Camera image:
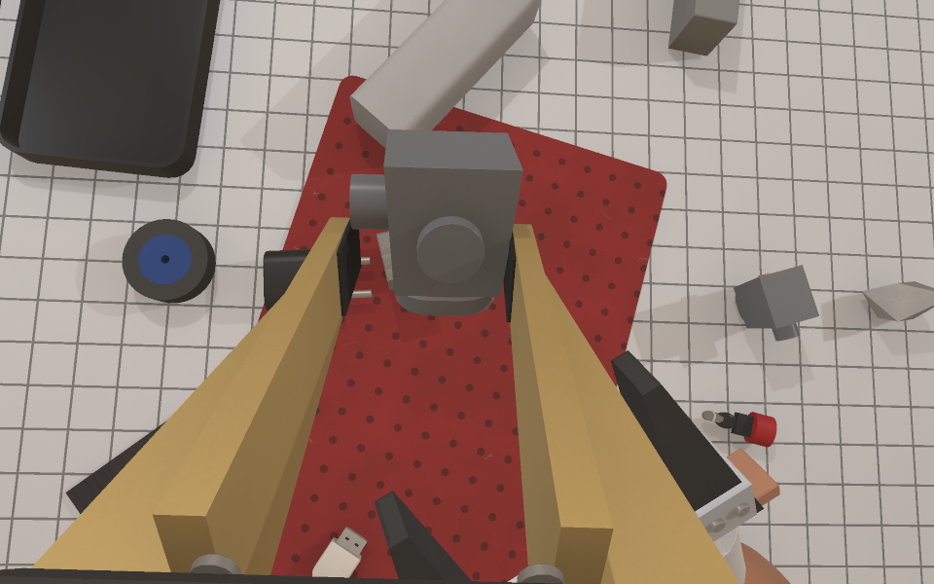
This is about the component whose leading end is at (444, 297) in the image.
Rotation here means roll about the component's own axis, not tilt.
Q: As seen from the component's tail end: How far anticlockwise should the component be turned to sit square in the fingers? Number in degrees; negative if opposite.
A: -4

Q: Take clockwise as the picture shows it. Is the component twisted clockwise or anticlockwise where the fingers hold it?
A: anticlockwise
